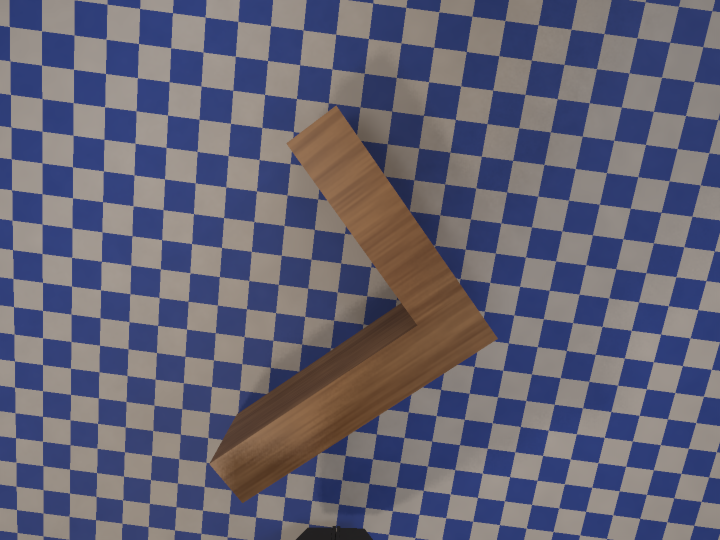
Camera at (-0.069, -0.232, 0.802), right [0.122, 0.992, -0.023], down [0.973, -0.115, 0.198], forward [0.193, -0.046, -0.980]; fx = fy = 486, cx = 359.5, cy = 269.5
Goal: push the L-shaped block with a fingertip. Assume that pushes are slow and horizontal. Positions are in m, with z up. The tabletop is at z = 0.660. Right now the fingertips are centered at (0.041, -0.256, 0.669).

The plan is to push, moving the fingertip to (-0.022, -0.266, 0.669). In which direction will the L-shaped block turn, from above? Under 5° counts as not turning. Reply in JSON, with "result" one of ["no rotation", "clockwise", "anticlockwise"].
{"result": "clockwise"}
